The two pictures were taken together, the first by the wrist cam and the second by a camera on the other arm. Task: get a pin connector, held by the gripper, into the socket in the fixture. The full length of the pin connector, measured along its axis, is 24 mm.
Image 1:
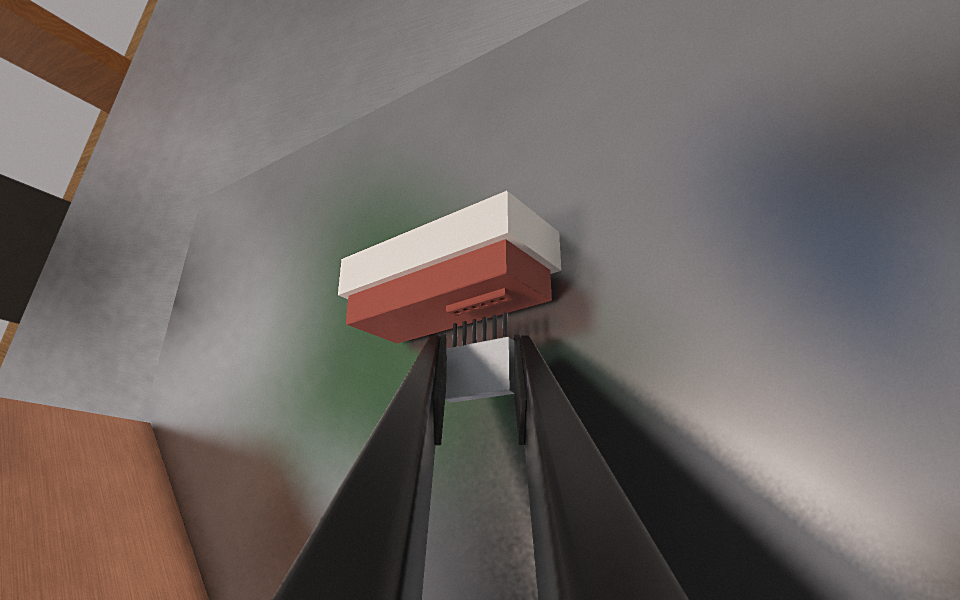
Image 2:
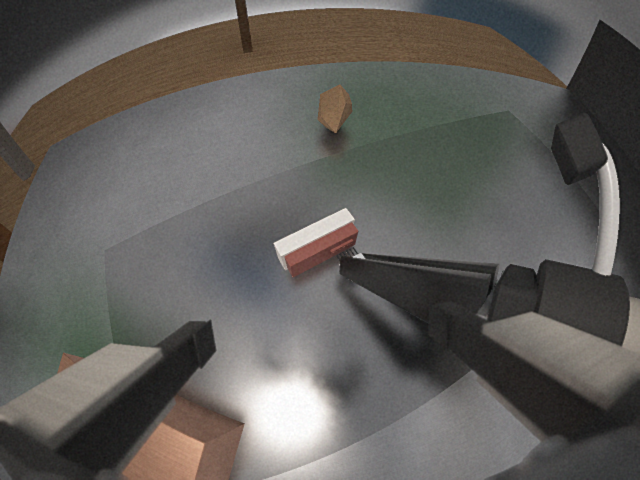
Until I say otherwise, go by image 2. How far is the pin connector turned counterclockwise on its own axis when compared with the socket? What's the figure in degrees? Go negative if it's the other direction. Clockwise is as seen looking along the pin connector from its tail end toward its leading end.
-7
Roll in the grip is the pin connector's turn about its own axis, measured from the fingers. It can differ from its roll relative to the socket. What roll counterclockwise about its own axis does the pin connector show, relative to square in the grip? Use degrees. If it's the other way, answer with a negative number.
30
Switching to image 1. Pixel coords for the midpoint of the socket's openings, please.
(479, 306)
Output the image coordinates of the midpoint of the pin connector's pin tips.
(479, 318)
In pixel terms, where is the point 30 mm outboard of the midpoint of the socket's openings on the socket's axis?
(479, 402)
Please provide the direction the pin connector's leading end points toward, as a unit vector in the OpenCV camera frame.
[0.00, -0.92, 0.40]
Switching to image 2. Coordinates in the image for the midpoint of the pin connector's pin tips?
(344, 251)
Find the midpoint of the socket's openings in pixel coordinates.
(342, 247)
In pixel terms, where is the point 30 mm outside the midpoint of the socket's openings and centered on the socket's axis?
(361, 275)
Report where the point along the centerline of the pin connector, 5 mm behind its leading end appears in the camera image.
(347, 255)
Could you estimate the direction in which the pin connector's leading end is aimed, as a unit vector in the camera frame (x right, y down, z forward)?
[-0.49, -0.76, 0.42]
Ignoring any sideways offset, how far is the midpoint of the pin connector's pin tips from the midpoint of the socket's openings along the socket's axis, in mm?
4.3 mm
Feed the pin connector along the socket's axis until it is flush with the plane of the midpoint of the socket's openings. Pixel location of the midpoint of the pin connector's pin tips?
(342, 247)
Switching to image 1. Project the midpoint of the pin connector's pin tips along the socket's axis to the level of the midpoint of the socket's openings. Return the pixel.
(479, 305)
